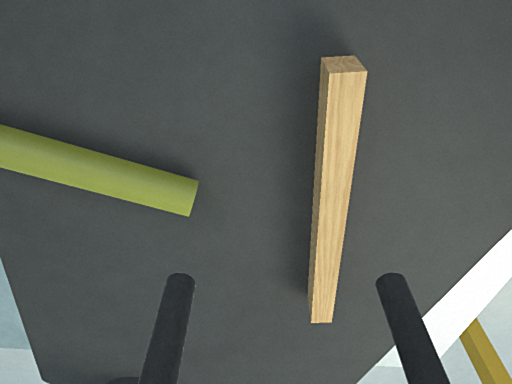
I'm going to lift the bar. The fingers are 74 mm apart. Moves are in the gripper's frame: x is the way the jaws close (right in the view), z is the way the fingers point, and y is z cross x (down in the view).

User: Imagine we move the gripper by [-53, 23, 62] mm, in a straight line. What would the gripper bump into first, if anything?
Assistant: Nothing

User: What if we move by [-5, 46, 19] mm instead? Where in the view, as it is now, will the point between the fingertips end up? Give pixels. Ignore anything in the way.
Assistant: [270, 304]

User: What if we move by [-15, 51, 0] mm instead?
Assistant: [251, 343]

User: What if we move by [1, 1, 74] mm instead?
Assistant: [278, 178]

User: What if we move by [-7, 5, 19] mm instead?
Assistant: [266, 253]

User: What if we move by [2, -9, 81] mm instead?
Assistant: [279, 158]

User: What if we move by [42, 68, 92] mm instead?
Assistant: [329, 237]

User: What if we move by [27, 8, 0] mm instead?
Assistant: [347, 291]
